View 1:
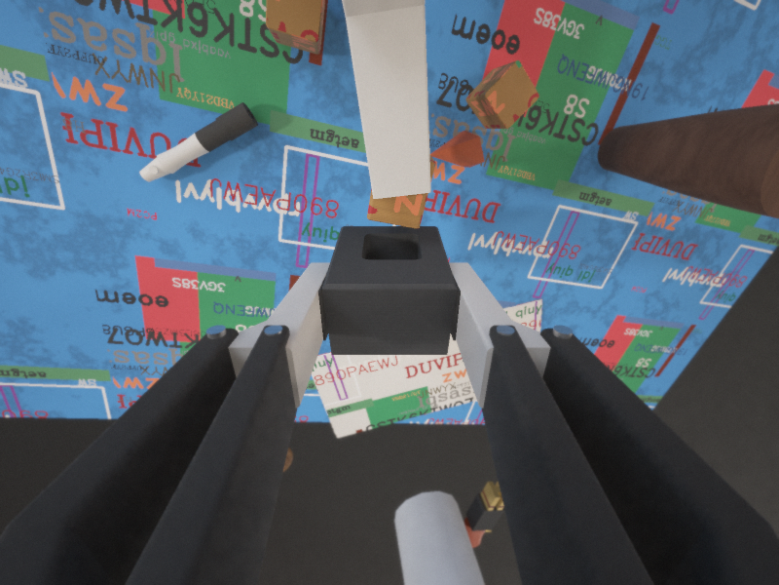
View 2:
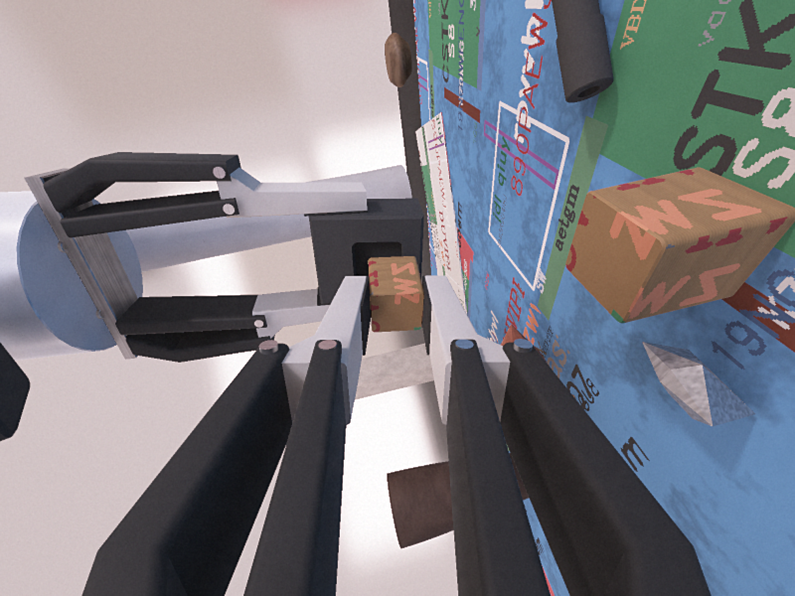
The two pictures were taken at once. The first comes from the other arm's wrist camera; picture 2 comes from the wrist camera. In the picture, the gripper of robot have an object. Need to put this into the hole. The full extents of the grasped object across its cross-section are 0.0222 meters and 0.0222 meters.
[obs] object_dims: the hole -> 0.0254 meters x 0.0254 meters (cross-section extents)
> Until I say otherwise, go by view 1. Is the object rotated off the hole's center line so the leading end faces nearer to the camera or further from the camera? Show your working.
If it were straight, the object would be seen about 69° from end-on
It's seen about 72° from end-on
Its back end leans 72 - 69 = 3° further from the camera, so its leading end points nearer to the camera
=> Nearer
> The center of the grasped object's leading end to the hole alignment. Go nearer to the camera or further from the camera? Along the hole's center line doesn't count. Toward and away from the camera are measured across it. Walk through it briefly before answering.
View 1: leading end at [392, 216], hole at [391, 245]
View 2: leading end at [392, 275], hole at [377, 265]
Let g be the gap along the axis, d the offset away from view 1's camera, and s the offset to the right in view 1
s ≈ 0.4 mm
In view 1 it looks 12.8 mm out along the axis: 0.9 g + 0.44 d = 12.8
In view 2 it looks 7.1 mm across the axis (right is positive): 1.0 d + 0.05 s = 7.1
Solving: g = 10.8 mm, d = 7.1 mm
=> Nearer
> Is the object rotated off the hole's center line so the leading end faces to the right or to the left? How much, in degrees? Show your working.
Leading end at [392, 216]
10 mm back along its center line: [397, 193]
If it were straight, that would be at [393, 193]
The difference has a component of 4.5 px to the right
At about 2.38 px/mm, that's 4.5 / 2.38 = 1.9 mm
Its back end leans asin(1.9 / 10) = 11° that way, so its leading end points to the left
=> 11° left
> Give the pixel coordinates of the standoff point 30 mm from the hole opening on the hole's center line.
[392, 175]
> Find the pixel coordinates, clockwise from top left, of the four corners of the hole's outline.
[364, 233], [418, 233], [423, 259], [361, 259]
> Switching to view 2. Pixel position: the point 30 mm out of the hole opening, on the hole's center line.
[376, 295]
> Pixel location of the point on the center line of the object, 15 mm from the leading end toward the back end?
[394, 296]
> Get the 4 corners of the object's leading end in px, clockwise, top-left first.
[368, 257], [416, 255], [414, 292], [370, 294]
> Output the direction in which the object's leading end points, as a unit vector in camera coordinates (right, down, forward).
[-0.09, -0.66, 0.75]
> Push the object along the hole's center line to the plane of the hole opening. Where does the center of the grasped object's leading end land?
[391, 266]
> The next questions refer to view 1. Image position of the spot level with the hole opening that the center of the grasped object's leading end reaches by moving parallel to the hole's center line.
[392, 238]
